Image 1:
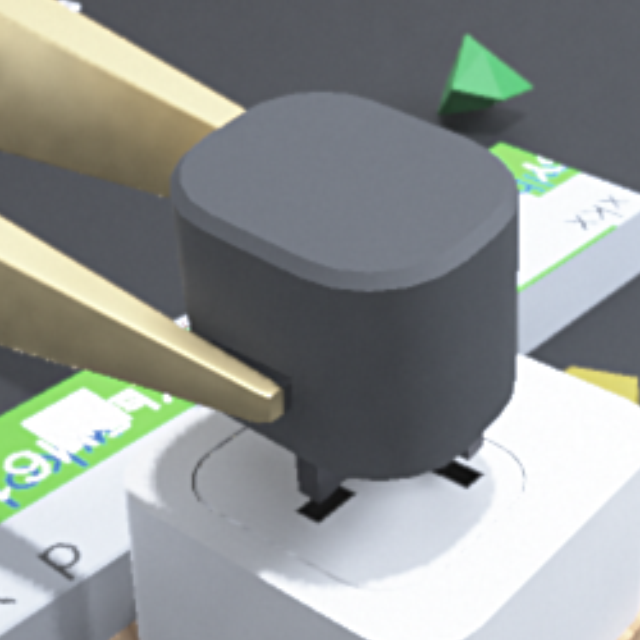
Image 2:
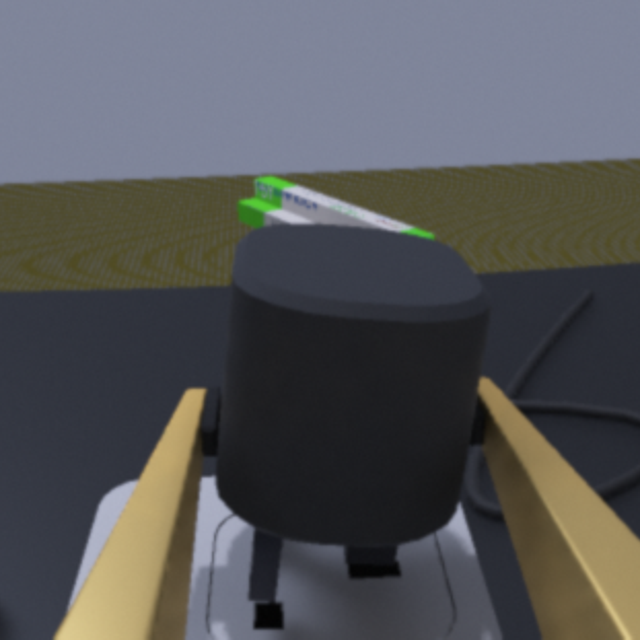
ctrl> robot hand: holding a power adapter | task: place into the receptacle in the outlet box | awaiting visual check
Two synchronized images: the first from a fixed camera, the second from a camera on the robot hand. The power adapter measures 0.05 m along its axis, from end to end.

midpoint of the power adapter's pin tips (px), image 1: (360, 452)
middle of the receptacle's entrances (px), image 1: (359, 476)
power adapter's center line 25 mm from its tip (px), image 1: (352, 323)
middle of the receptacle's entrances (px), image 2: (327, 572)
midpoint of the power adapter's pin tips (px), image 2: (322, 557)
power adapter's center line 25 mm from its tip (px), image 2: (340, 418)
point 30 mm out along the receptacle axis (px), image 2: (326, 411)
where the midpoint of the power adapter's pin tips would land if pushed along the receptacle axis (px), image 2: (322, 574)
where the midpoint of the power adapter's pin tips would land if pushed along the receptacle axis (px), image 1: (360, 471)

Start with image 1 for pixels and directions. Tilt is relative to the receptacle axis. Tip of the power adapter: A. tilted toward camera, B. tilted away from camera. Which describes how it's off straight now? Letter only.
B

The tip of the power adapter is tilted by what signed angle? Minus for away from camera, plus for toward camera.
-7°

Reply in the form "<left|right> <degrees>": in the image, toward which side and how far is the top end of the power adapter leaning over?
left 2

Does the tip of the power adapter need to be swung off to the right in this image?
No.

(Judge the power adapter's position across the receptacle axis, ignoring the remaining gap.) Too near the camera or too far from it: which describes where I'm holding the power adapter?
Too far from it.

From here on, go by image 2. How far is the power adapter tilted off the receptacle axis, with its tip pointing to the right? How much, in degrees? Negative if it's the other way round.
-7

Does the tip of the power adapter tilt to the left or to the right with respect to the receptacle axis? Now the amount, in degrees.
7° left
